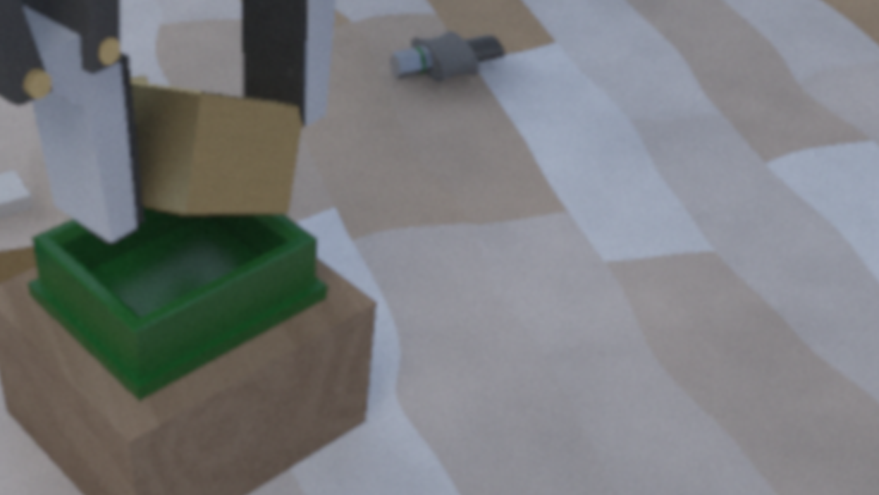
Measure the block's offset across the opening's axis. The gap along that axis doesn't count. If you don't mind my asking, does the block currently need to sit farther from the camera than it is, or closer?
farther

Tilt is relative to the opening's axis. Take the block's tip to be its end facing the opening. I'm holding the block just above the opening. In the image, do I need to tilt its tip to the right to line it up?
Yes

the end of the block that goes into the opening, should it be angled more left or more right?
right

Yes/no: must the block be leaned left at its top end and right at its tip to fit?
yes

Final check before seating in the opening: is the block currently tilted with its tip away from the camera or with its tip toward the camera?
It is tilted with its tip 31° toward the camera.

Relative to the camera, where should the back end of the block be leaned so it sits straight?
Toward the camera

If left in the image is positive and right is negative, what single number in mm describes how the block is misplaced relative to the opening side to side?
-2 mm

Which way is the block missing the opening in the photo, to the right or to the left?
It's missing it to the right.

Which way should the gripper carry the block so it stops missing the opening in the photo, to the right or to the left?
It should carry it to the left.
